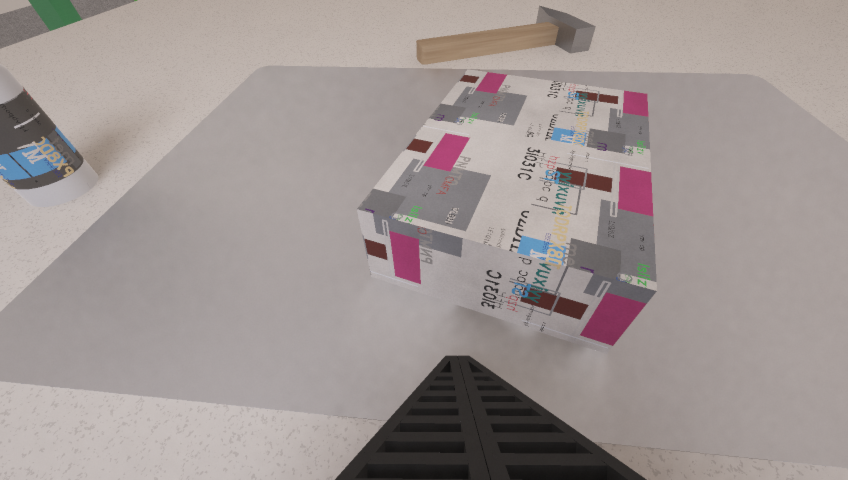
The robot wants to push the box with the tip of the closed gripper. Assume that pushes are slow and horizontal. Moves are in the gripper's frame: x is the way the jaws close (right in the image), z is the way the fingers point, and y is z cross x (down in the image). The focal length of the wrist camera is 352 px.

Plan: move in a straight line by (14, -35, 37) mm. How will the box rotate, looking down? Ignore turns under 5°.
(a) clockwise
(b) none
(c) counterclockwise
b
